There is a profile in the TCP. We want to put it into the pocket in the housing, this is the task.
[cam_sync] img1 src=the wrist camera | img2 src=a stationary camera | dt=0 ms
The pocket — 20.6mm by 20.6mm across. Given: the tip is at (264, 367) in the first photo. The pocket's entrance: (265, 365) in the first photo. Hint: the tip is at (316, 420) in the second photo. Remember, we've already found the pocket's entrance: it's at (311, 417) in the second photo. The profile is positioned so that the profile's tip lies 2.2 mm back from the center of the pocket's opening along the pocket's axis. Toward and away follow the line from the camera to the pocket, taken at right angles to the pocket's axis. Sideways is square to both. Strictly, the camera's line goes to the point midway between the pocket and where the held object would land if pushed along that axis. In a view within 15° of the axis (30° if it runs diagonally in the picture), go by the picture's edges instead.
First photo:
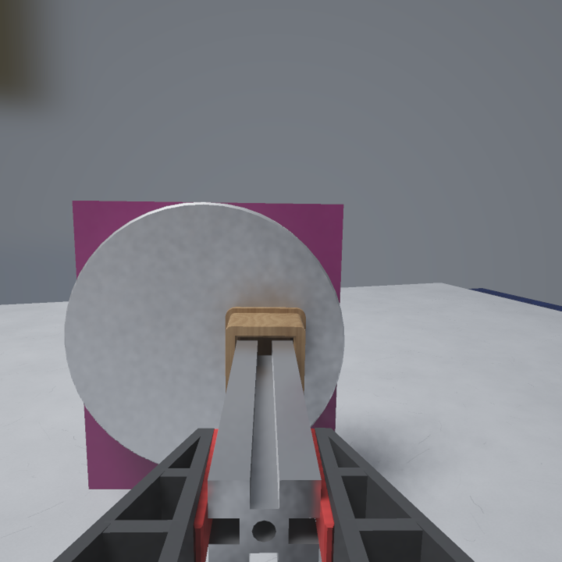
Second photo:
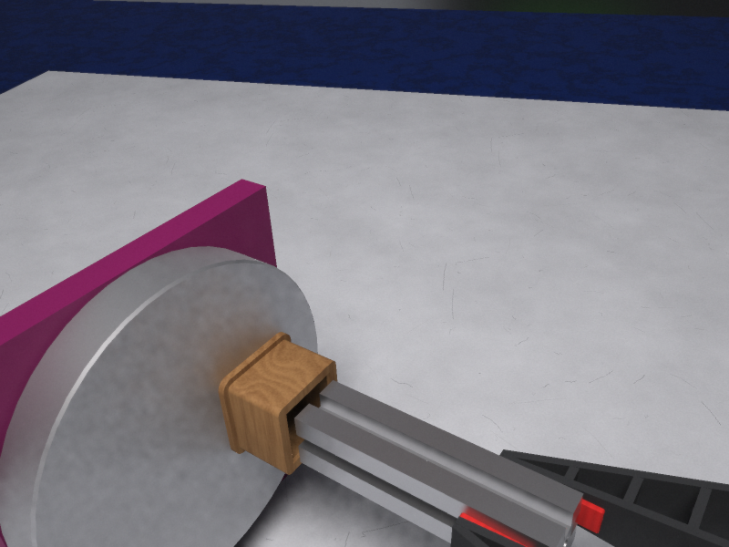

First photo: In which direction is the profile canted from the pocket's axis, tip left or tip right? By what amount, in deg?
0°
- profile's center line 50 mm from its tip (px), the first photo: (264, 436)
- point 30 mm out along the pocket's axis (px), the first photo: (265, 399)
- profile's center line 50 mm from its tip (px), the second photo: (453, 488)
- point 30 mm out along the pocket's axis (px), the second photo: (389, 456)
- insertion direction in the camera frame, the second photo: [-0.82, -0.29, 0.49]
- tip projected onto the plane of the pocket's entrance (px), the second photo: (311, 418)
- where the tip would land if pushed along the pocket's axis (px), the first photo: (264, 365)
